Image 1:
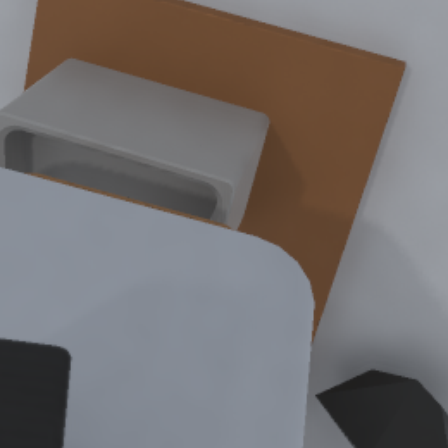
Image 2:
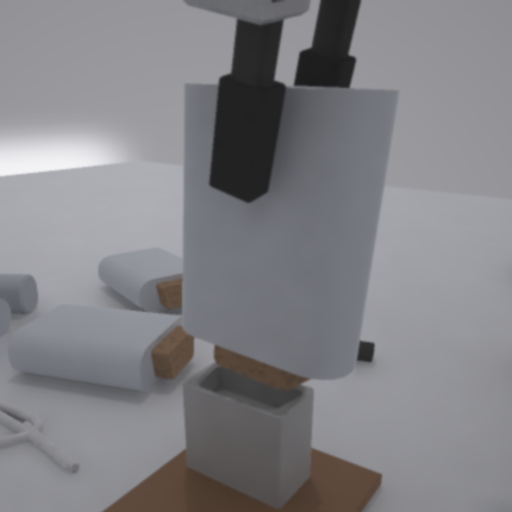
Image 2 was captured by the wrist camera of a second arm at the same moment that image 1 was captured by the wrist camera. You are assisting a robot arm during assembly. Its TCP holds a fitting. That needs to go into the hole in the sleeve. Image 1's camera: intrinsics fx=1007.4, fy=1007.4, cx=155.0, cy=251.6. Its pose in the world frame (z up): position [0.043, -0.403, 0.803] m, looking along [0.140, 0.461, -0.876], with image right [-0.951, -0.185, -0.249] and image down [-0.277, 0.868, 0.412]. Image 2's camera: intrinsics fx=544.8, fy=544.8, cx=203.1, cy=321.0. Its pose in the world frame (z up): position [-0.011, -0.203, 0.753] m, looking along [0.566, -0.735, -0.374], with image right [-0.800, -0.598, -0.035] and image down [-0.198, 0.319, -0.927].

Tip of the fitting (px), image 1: (120, 244)
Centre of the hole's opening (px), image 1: (99, 209)
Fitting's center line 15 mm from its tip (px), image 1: (96, 291)
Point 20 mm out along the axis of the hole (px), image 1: (56, 264)
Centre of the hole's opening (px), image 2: (246, 385)
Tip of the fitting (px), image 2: (261, 367)
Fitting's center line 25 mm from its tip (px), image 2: (267, 294)
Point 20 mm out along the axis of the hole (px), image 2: (246, 329)
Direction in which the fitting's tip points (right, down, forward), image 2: [-0.02, 0.91, 0.41]
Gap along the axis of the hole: 8.2 mm
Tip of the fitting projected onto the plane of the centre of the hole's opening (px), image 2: (261, 390)
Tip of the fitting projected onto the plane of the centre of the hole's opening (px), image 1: (135, 222)
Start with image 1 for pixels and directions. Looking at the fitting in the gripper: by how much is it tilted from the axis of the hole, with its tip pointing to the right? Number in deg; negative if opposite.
-4.1
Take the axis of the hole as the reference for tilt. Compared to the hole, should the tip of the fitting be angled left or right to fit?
Right.
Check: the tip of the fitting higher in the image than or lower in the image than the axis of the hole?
Lower
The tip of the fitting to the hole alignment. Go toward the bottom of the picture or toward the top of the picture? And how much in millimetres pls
1.6 mm up
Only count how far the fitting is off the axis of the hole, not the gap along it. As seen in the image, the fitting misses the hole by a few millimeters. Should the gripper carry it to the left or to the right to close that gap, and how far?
To the left, 5.6 mm
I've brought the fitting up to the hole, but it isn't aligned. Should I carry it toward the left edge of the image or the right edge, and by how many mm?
The left edge, 5.6 mm
